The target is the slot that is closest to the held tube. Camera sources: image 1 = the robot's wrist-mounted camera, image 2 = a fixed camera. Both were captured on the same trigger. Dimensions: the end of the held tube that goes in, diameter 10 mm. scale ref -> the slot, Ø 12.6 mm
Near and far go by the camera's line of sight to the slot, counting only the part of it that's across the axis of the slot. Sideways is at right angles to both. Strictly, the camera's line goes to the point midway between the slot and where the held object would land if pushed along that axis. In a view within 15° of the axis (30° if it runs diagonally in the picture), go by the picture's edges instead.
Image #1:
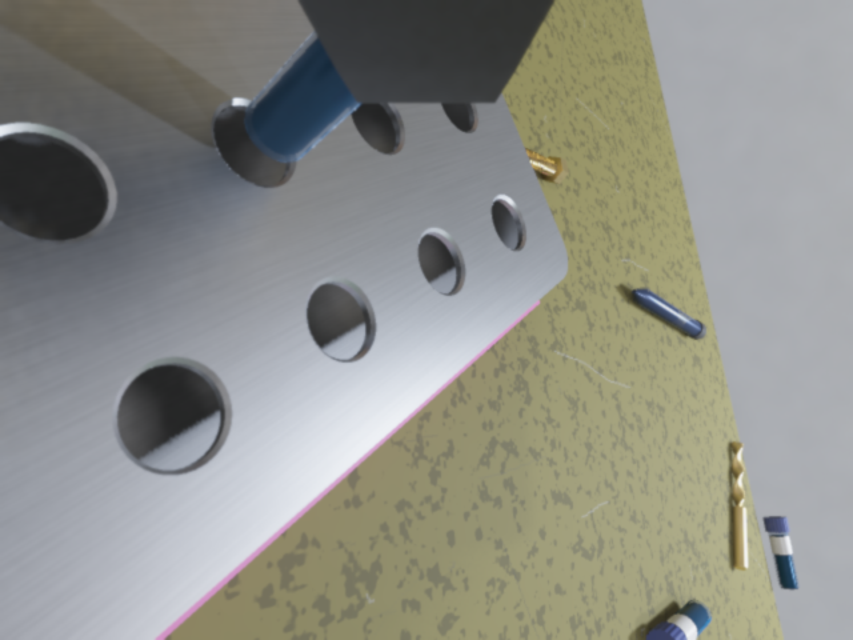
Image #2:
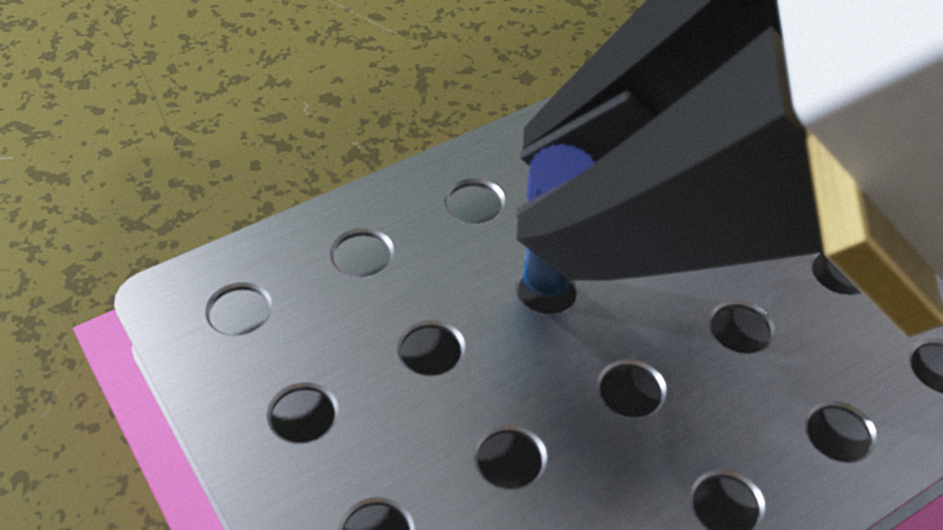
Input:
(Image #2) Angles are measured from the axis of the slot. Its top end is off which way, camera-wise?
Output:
Toward the camera.
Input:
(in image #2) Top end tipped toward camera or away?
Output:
toward
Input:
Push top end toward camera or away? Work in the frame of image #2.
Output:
away
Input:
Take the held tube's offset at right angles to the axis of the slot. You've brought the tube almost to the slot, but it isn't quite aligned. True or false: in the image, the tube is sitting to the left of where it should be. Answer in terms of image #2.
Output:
True
